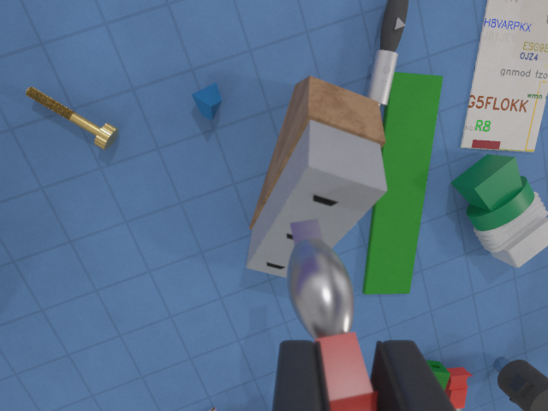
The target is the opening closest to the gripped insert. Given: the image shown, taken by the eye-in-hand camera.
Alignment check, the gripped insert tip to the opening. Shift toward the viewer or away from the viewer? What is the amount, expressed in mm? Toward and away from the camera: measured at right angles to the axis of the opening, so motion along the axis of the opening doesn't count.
Away, 1.4 mm
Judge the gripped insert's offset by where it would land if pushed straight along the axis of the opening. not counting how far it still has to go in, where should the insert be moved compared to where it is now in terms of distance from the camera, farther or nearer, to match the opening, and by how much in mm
farther, 1.4 mm
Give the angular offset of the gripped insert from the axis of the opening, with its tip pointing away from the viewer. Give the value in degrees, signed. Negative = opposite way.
-7
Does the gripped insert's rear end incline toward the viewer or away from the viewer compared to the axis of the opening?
Away
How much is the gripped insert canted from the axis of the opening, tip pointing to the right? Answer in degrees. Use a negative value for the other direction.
-15
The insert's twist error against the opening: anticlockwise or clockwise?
The twist error is anticlockwise.
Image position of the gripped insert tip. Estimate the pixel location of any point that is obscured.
[303, 223]
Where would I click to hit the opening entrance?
[324, 201]
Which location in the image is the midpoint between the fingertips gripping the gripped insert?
[345, 365]
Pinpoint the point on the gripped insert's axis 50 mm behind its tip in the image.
[344, 384]
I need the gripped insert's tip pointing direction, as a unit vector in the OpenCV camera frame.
[-0.17, -0.82, 0.55]
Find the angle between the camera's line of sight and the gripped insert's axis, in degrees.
61 deg
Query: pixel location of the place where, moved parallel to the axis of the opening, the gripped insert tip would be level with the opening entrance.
[304, 198]
